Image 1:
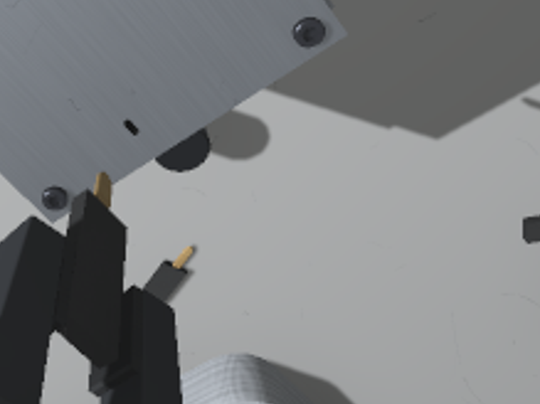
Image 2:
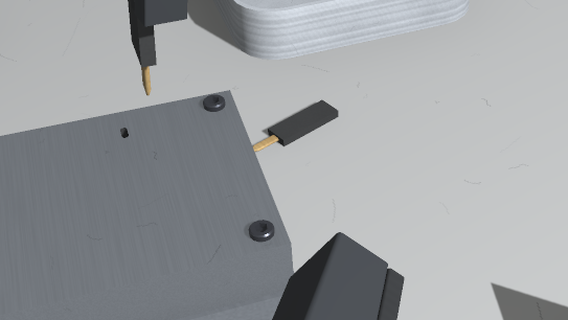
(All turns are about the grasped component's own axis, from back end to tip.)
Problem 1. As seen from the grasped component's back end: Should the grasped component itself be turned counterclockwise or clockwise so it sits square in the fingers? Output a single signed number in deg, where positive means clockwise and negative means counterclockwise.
-8
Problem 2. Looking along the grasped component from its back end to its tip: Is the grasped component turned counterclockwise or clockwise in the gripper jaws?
clockwise
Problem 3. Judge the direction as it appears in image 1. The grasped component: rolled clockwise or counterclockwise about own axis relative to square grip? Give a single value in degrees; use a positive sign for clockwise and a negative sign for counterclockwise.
8
